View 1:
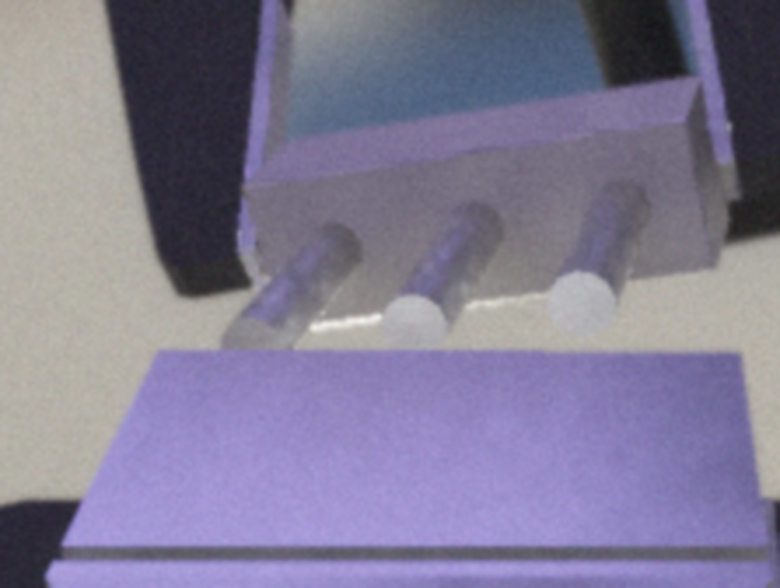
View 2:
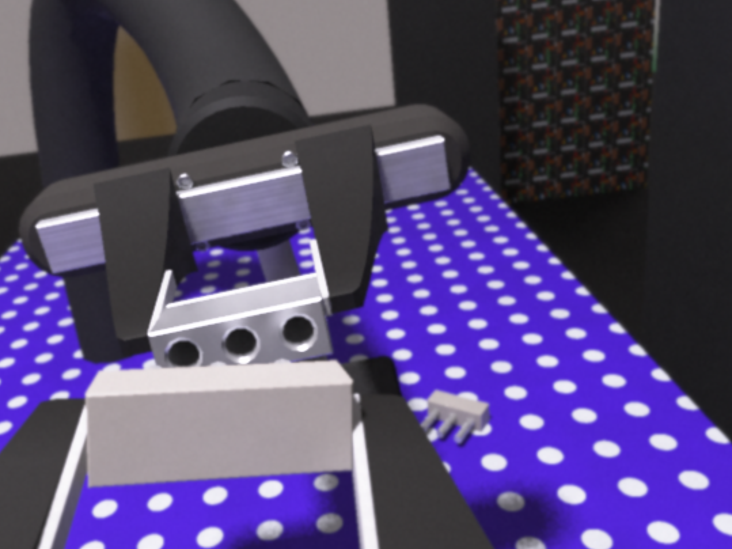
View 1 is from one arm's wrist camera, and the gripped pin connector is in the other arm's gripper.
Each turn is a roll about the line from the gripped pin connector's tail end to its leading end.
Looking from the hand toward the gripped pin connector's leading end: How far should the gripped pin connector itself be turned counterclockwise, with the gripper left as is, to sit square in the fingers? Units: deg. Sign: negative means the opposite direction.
0
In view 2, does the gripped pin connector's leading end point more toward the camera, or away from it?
Away
